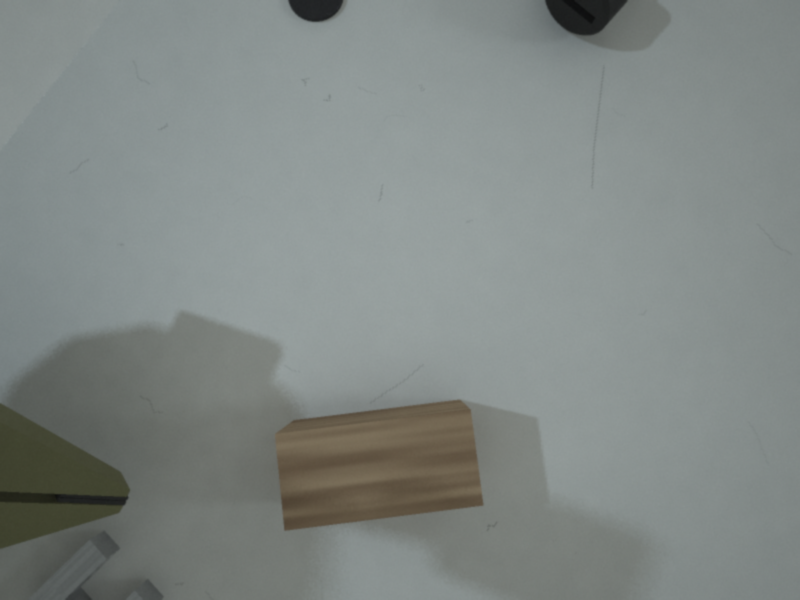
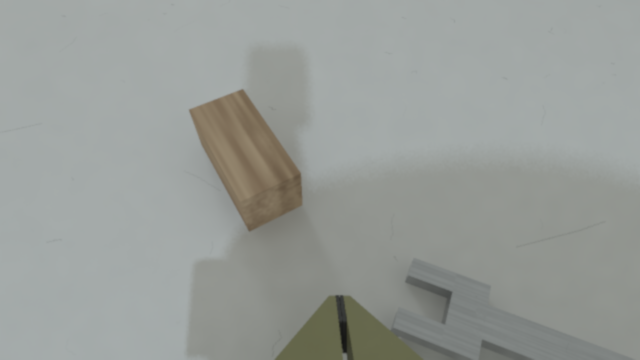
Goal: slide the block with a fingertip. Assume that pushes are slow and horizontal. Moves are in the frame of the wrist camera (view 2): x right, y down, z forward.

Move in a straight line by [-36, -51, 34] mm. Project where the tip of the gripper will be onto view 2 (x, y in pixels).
[263, 186]

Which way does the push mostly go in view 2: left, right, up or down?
up

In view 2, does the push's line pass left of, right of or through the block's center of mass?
Through it

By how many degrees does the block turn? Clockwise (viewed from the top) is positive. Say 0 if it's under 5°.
0
